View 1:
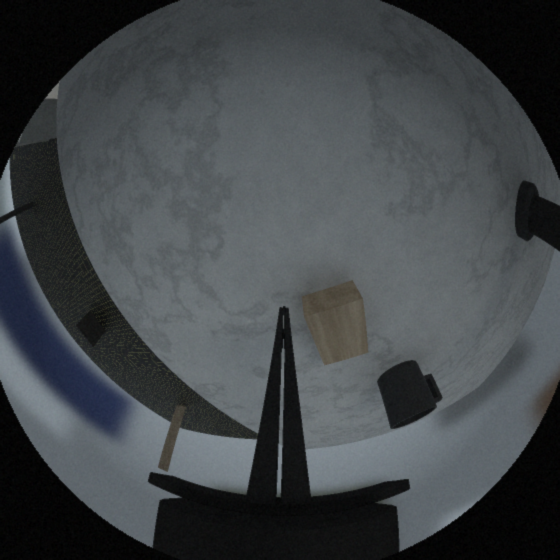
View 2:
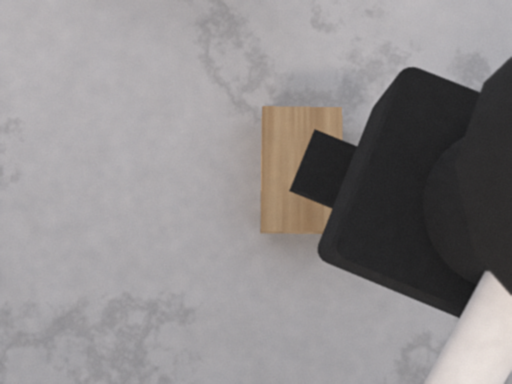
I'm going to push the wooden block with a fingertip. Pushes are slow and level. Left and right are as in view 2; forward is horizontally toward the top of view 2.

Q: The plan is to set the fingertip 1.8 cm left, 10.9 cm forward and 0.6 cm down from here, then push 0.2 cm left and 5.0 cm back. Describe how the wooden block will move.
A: It slides, and turns clockwise by about 15° (seen from above).
